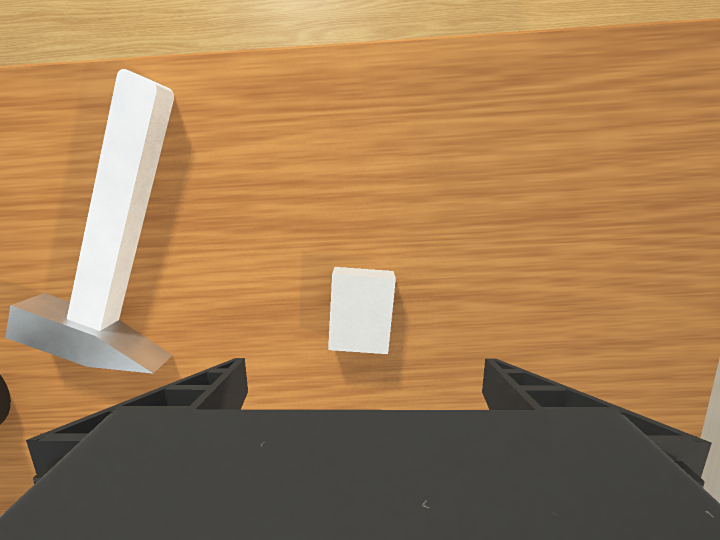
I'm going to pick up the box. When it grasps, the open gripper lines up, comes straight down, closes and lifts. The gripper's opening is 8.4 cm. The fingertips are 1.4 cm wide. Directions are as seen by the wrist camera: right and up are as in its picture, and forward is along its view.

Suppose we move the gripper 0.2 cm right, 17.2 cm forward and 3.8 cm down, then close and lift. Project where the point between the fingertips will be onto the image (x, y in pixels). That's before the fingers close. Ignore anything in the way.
(363, 358)

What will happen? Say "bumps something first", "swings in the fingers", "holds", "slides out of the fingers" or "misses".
misses
